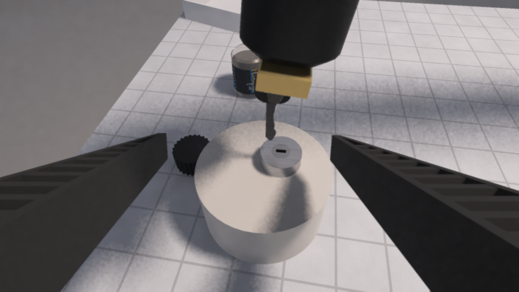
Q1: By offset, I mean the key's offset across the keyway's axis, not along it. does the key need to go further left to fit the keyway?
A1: no
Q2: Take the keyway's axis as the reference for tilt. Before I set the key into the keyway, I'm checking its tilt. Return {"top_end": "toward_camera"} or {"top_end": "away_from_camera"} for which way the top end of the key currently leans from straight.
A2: {"top_end": "toward_camera"}
